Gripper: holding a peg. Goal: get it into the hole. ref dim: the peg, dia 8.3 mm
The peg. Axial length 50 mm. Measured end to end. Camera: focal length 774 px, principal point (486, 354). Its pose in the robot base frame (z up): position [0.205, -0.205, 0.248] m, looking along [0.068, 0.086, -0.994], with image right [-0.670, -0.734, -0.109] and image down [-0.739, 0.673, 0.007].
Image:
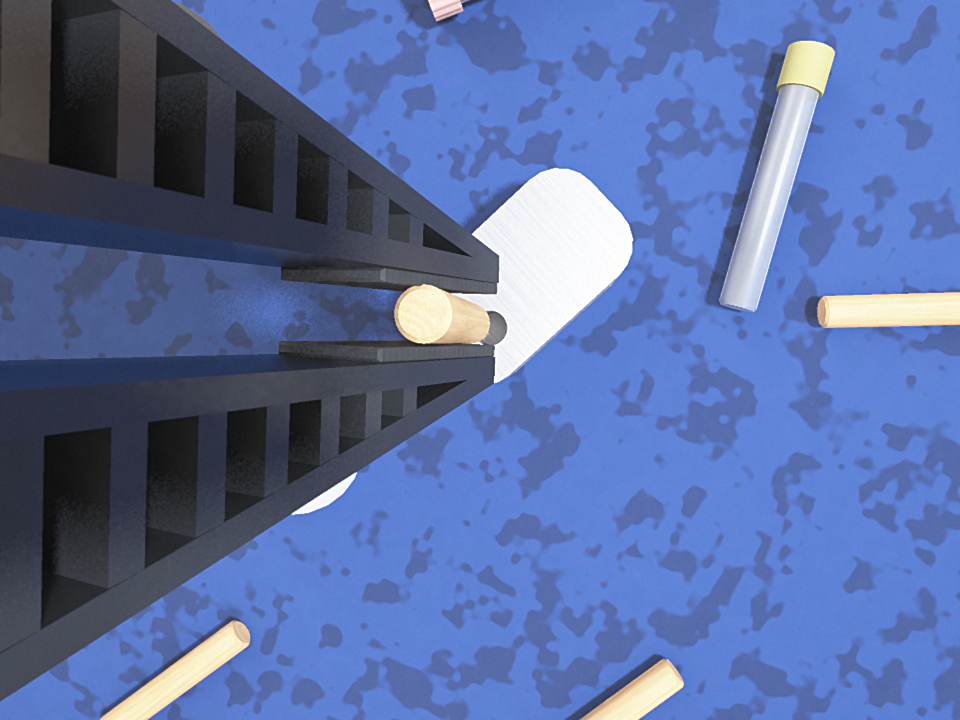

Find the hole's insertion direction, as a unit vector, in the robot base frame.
[0.00, 0.00, -1.00]
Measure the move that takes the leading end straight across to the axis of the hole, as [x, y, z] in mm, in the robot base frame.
[-0.4, -0.4, 0.0]
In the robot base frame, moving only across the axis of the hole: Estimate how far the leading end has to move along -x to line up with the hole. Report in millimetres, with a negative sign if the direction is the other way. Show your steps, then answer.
Move right ≈ 0.6 mm, along [-0.67, -0.74, 0.00]
Move down in the image ≈ 0.0 mm, along [-0.74, 0.67, 0.00]
x: 0.6 × -0.67 + 0.0 × -0.74 = -0.4 mm
Answer: 0.4
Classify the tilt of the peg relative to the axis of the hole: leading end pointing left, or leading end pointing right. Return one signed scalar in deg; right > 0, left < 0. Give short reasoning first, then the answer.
Leading end at (470, 323)
50 mm back along its center line: (422, 313)
If it were straight, that would be at (423, 312)
The difference has a component of 1.6 px left
At about 7.02 px/mm, that's 1.6 / 7.02 = 0.2 mm
Its rear end leans asin(0.2 / 50) = 0° that way
Answer: 0
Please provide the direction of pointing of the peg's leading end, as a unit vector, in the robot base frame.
[0.00, -0.01, -1.00]
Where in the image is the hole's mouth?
(489, 328)
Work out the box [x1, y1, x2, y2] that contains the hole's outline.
[472, 310, 507, 345]
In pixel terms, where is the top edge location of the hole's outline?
(489, 310)
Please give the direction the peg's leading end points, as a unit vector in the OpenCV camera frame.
[0.11, -0.01, 0.99]
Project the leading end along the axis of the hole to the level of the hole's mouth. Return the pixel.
(487, 327)
